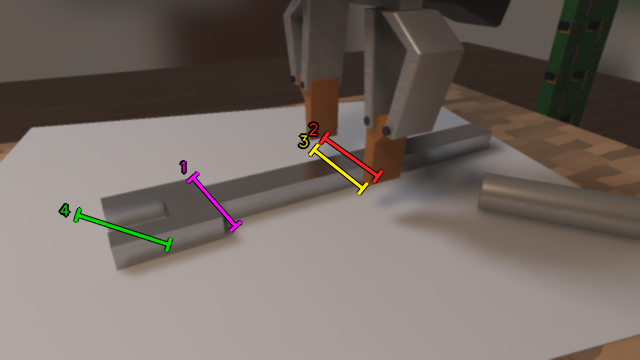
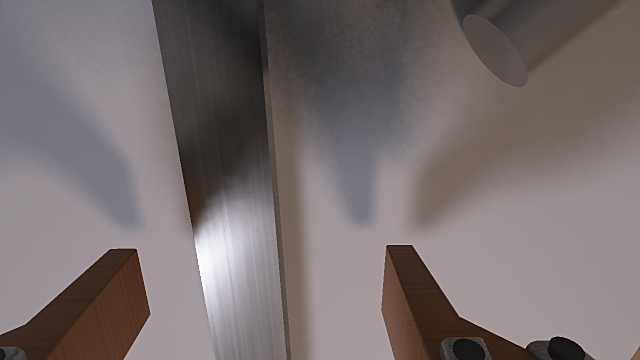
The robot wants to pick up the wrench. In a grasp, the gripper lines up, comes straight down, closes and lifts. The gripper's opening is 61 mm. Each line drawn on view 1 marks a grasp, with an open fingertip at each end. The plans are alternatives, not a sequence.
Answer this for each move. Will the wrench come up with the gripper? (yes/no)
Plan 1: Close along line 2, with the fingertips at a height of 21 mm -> no
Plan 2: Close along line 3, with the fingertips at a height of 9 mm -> yes
